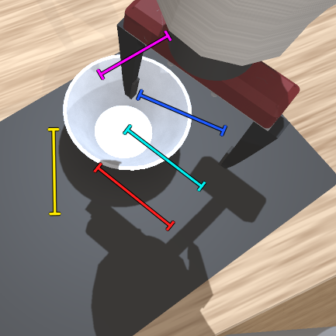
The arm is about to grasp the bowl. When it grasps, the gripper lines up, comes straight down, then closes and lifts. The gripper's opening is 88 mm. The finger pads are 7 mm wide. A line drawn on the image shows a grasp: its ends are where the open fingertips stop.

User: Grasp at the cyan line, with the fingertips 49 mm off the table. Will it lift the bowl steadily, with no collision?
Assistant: No.
